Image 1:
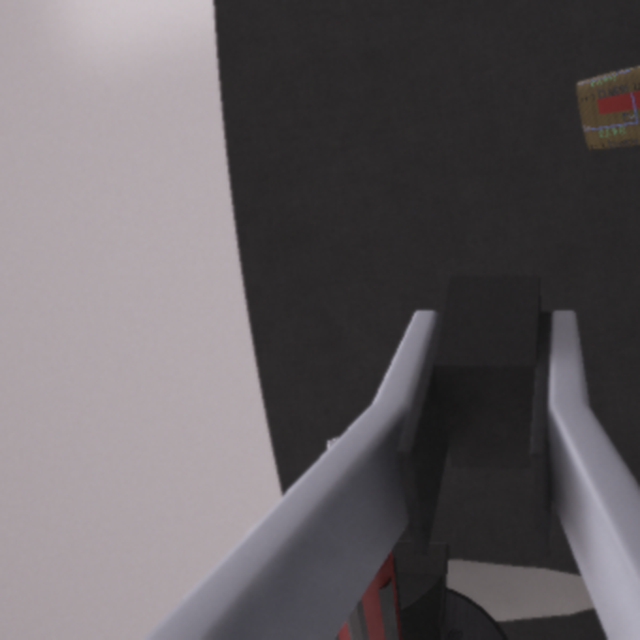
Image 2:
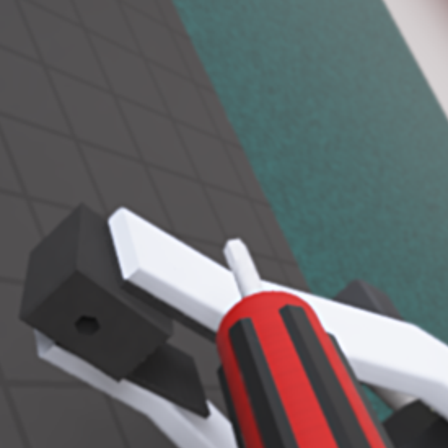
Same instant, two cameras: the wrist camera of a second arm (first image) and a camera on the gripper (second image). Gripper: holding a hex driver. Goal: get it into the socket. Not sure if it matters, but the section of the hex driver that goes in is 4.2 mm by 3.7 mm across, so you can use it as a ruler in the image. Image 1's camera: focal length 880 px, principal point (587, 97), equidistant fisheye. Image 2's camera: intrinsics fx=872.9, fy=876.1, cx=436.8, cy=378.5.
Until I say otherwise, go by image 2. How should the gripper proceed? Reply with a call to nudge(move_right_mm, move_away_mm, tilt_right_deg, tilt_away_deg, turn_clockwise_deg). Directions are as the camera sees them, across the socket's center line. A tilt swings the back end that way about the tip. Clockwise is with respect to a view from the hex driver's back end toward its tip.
nudge(-28.6, 17.0, -3, 6, 22)
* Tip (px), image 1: (337, 444)
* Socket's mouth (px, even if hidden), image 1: (506, 415)
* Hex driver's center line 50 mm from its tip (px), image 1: (357, 573)
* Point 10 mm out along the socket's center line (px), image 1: (509, 448)
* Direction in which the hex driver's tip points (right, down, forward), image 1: [0.11, -0.87, -0.48]
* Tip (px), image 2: (234, 248)
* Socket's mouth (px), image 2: (87, 325)
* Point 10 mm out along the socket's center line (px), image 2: (85, 354)
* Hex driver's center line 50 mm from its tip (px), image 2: (284, 374)
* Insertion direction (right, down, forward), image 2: [-0.27, -0.59, 0.76]
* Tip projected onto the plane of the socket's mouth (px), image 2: (234, 247)
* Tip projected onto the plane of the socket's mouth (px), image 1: (336, 443)
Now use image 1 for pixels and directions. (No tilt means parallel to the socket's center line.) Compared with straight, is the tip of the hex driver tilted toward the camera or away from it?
The tip is tilted 4° toward the camera.
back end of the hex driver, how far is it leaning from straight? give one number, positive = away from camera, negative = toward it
+4°
